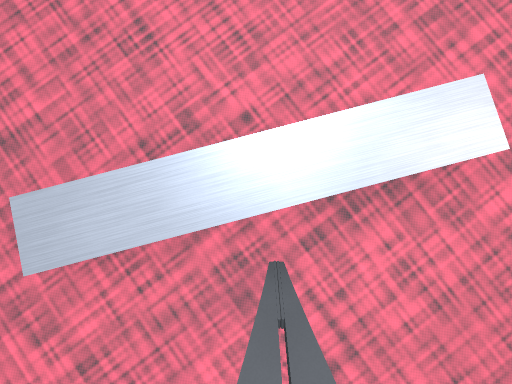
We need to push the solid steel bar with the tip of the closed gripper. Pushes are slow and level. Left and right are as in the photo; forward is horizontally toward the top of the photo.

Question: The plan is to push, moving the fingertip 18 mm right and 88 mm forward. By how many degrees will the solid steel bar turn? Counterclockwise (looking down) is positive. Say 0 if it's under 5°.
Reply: 21

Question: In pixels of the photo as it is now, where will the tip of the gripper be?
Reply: [306, 114]

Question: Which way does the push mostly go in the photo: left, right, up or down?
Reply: up

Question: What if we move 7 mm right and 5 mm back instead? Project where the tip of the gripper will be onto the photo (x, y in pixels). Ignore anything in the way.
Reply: [288, 274]

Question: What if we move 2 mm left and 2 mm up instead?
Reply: [272, 265]

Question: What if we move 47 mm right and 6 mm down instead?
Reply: [354, 263]
